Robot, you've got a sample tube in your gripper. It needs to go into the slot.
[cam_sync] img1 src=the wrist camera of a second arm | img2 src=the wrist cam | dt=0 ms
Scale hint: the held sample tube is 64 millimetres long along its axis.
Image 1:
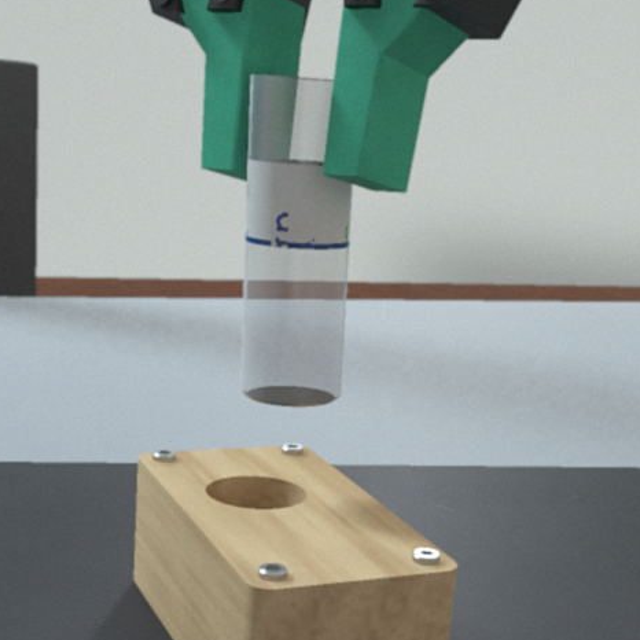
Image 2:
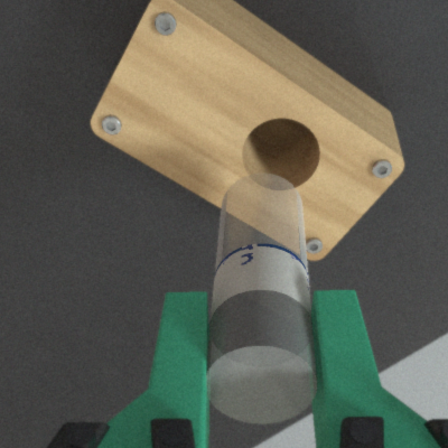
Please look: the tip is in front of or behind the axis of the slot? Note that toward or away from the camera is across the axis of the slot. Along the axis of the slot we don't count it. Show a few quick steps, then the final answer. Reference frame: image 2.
Image 2: tip at (261, 208), slot at (280, 155)
Image 1: tip at (290, 395), slot at (256, 491)
Let g be the gap along the axis, d the offset away from image 2's camera, and s the offset to the right in image 2
s ≈ -4.3 mm
In image 2 it looks 13.0 mm out along the axis: 0.45 g + 0.89 d + 0.02 s = 13.0
In image 1 it looks 20.5 mm out along the axis: 0.94 g + 0.26 d + 0.2 s = 20.5
Solving: g = 21.7 mm, d = 3.7 mm
Answer: Behind
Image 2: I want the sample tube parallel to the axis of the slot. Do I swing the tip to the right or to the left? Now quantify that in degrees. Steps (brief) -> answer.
Tip at (261, 208)
50 mm back along its center line: (260, 337)
If it were straight, that would be at (252, 337)
The difference has a component of 8.3 px to the right
At about 4.97 px/mm, that's 8.3 / 4.97 = 1.7 mm
Its back end leans asin(1.7 / 50) = 2° that way, so its tip points to the left
Answer: Right, 2 degrees
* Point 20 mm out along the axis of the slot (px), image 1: (262, 401)
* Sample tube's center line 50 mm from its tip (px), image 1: (301, 150)
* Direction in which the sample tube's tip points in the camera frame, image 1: [-0.07, 0.96, 0.27]
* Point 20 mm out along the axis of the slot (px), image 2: (279, 192)
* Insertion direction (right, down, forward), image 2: [0.08, -0.67, 0.74]
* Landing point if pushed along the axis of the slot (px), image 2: (264, 168)
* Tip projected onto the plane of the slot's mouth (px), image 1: (283, 492)
